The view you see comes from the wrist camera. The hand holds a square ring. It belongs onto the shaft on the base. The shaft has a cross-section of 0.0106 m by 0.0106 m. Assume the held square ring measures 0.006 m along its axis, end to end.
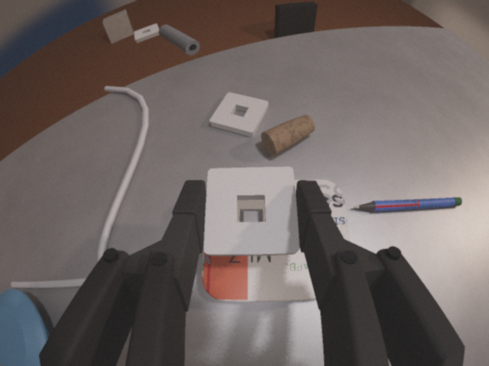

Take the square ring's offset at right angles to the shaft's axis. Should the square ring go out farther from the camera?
No
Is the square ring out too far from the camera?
Yes
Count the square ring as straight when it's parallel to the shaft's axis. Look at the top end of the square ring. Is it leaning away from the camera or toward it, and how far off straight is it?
Toward the camera, 4 degrees
